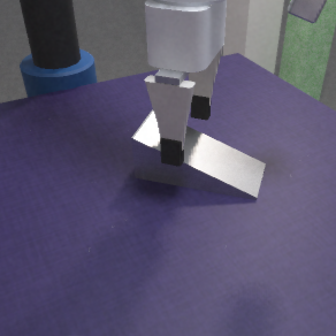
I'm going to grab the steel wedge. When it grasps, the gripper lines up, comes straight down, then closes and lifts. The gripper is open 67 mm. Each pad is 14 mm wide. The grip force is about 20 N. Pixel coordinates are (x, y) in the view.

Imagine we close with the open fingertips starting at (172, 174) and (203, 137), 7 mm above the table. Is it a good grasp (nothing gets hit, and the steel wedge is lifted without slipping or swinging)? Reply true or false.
false
